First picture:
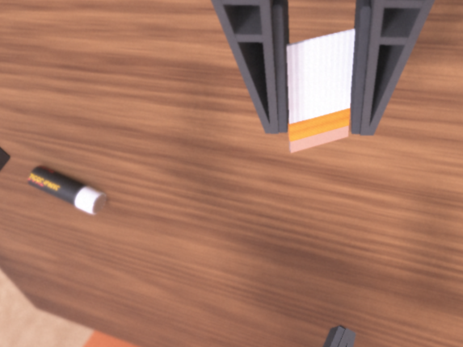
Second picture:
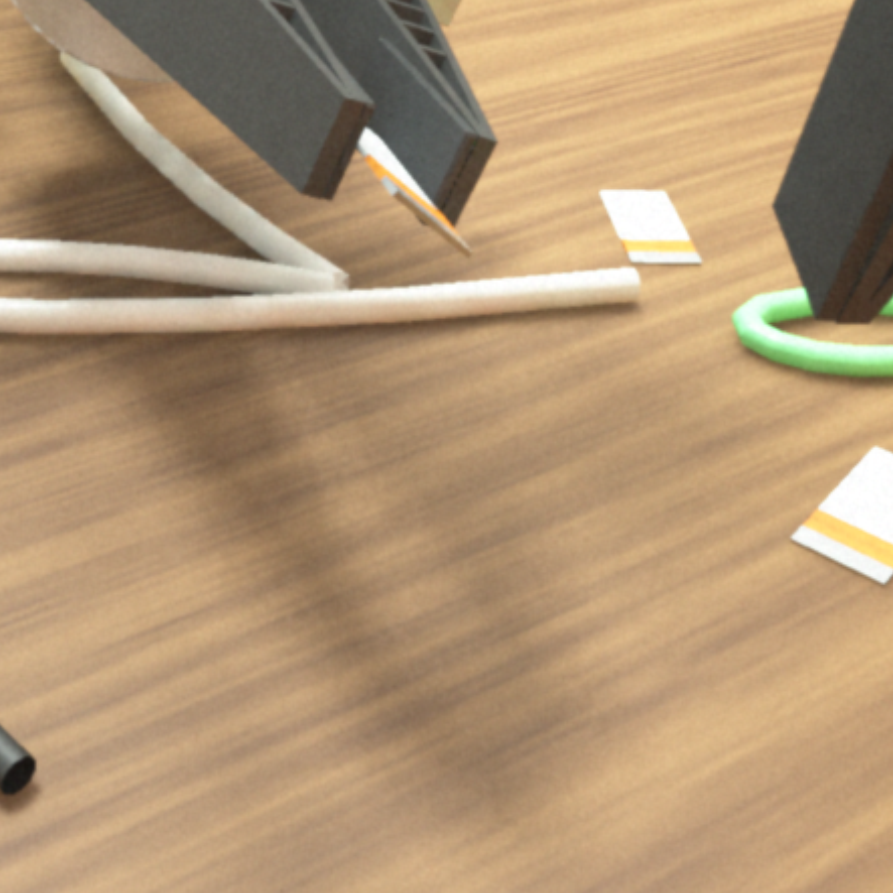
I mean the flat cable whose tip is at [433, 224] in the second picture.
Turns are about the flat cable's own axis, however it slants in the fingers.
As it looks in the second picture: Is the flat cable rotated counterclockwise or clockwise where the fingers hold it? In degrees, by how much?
22° clockwise
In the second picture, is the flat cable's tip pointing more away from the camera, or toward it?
Toward
